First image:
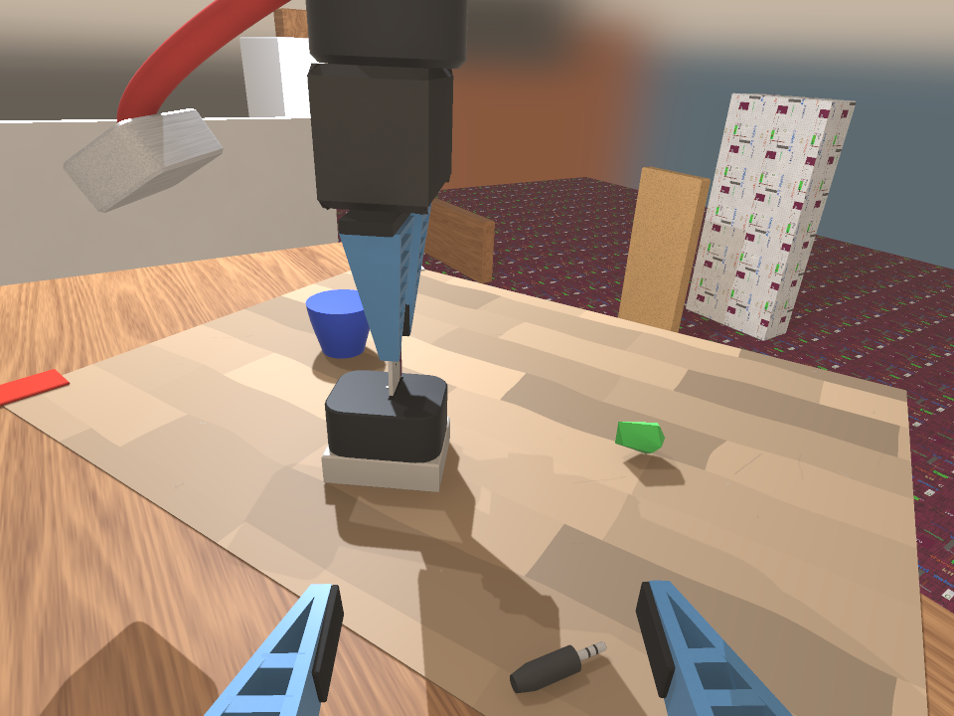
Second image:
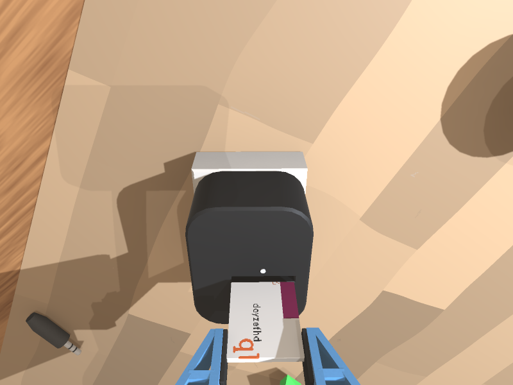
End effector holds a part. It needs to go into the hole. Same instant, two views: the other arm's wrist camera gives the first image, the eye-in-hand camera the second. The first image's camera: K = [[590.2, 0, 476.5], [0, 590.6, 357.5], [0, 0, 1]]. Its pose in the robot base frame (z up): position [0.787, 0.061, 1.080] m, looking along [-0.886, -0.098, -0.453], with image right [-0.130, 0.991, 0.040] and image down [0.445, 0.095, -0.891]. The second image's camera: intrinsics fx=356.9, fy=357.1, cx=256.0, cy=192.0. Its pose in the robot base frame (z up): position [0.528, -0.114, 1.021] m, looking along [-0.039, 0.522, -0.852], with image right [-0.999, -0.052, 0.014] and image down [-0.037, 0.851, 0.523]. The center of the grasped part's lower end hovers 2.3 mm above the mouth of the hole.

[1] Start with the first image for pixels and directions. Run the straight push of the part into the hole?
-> Yes. It's lined up and straight, so guide it straight in.
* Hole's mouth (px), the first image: [396, 388]
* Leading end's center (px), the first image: [395, 384]
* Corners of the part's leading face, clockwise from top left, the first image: [398, 373], [402, 374], [393, 396], [389, 395]
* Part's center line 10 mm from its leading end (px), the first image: [395, 368]
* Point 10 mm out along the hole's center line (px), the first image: [395, 371]
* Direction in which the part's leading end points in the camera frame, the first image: [-0.04, 0.89, 0.45]
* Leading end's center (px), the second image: [262, 283]
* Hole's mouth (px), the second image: [262, 279]
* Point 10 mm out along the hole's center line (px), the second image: [263, 299]
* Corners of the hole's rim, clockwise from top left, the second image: [231, 277], [294, 276], [294, 281], [231, 282]
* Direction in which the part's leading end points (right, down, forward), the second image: [-0.01, -0.52, 0.85]
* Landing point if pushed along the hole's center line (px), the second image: [262, 279]
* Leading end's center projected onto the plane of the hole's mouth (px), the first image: [395, 388]

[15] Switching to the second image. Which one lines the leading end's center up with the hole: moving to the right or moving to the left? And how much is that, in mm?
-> 0.1 mm right

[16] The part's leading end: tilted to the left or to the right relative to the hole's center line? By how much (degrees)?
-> 0.0°

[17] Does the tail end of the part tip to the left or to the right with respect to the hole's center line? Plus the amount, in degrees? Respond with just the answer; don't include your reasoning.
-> 0.0°
